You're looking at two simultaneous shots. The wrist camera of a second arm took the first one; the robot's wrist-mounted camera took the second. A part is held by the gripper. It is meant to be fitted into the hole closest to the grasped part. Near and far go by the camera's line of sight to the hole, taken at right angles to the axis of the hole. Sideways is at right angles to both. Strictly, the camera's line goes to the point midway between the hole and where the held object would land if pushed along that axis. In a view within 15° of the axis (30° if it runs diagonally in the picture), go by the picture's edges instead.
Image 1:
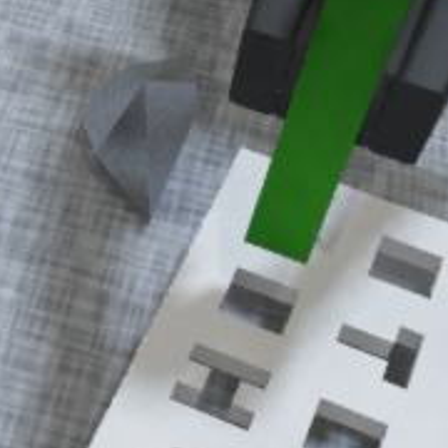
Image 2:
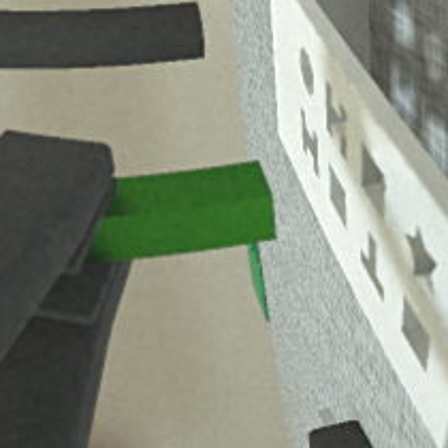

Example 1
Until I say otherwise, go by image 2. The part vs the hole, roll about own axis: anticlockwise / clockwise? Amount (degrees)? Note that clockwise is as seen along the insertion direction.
1° anticlockwise
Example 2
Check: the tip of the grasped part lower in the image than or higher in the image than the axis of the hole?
higher
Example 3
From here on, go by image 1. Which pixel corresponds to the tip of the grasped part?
(283, 232)
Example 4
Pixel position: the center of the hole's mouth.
(259, 300)
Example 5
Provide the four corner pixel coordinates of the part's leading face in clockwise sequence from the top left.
(261, 200), (323, 223), (306, 265), (243, 241)
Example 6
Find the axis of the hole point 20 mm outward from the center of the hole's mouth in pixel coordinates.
(287, 223)
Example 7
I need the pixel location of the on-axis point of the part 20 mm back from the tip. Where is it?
(315, 145)
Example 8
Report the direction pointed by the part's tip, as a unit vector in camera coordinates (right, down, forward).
[-0.07, 0.67, 0.74]
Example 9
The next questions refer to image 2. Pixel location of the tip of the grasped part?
(267, 199)
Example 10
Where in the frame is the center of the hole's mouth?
(373, 182)
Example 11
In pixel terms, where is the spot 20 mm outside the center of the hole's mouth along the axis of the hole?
(264, 205)
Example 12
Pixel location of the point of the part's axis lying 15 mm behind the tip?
(183, 212)
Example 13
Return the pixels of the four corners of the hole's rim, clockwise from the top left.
(362, 140), (385, 178), (384, 225), (362, 187)
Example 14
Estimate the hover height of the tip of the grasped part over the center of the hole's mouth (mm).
19.1
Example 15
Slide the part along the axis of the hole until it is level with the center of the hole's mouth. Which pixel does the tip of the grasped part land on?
(370, 178)
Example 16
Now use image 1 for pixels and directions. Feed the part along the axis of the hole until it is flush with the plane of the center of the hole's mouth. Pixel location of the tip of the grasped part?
(256, 305)
